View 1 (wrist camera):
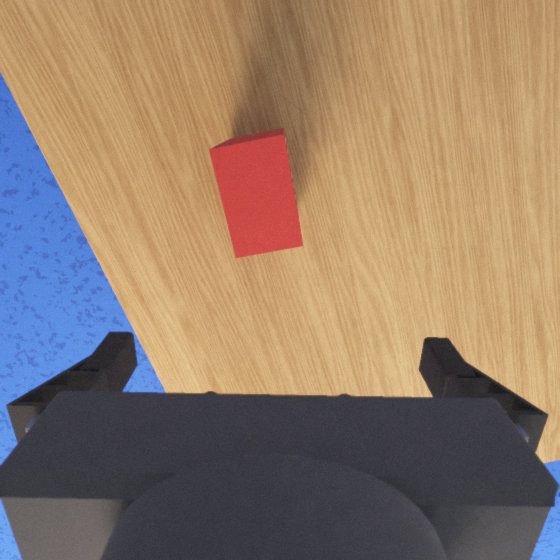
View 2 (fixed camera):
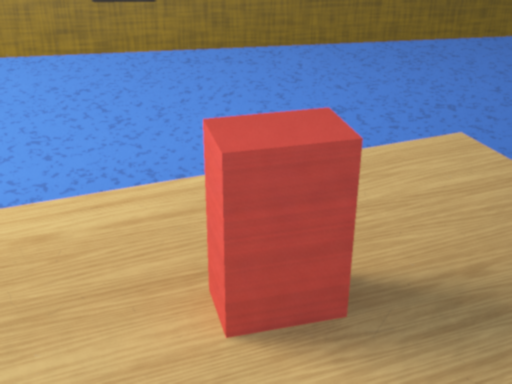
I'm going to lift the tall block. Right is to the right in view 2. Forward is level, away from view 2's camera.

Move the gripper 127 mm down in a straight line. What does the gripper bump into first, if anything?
The tall block
